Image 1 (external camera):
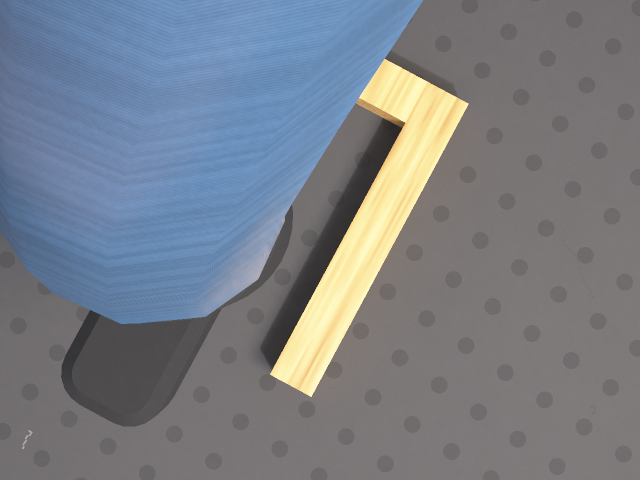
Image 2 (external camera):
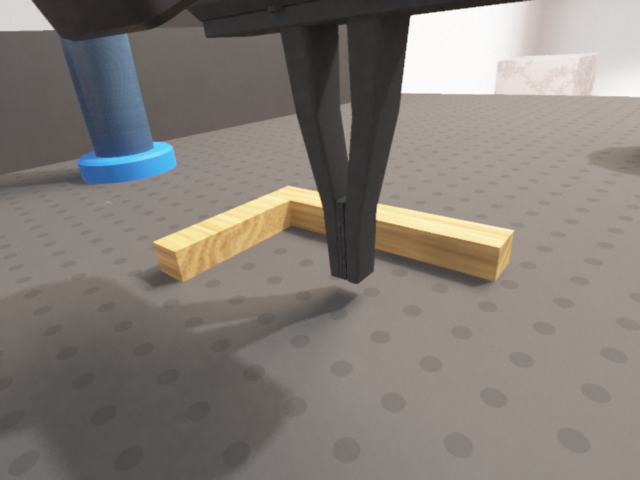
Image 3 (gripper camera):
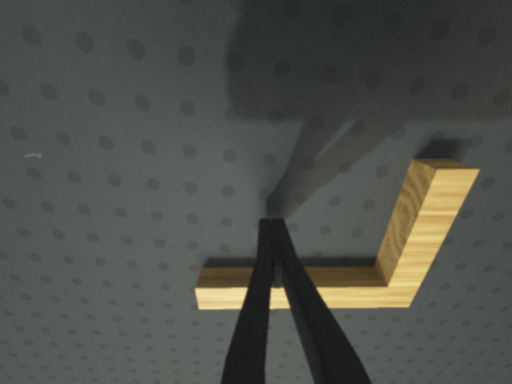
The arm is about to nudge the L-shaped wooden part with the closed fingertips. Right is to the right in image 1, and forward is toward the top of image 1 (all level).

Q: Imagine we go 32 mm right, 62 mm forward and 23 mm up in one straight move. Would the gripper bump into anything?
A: No.
